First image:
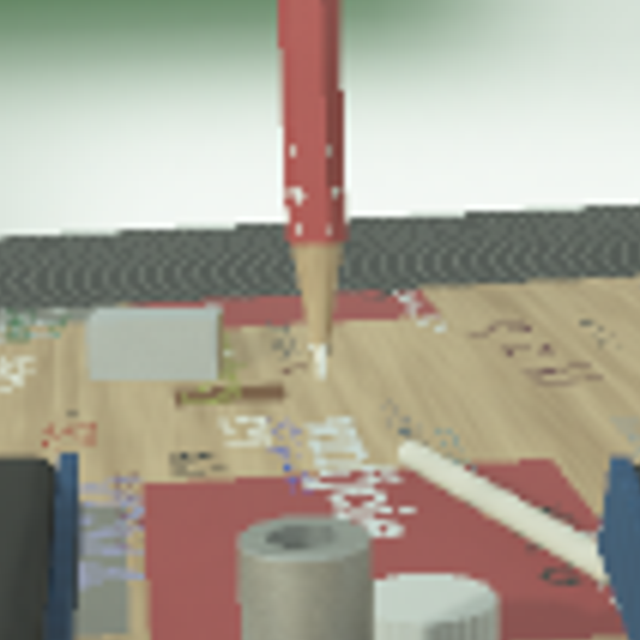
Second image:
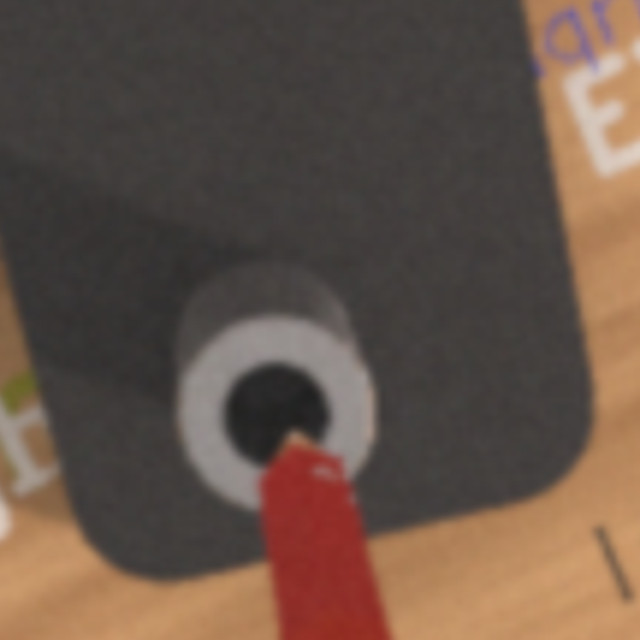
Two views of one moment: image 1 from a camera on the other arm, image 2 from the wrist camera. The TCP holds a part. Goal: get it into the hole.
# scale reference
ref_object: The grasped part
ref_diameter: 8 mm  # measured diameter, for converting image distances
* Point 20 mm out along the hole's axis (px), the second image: (285, 468)
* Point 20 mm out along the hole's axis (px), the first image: (299, 396)
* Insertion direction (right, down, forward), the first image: [0.04, 0.97, 0.25]
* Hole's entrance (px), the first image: (304, 536)
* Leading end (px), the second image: (294, 436)
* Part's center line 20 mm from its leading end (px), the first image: (316, 230)
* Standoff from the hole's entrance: 23 mm
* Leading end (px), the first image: (321, 377)
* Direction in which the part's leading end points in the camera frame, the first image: [0.04, 0.97, 0.25]
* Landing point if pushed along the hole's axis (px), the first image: (327, 539)
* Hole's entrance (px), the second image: (276, 416)
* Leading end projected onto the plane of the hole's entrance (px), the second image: (282, 379)
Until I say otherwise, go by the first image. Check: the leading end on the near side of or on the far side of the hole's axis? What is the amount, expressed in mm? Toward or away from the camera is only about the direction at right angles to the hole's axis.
Near side, 2 mm
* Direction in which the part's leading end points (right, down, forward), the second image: [-0.07, -0.40, 0.92]
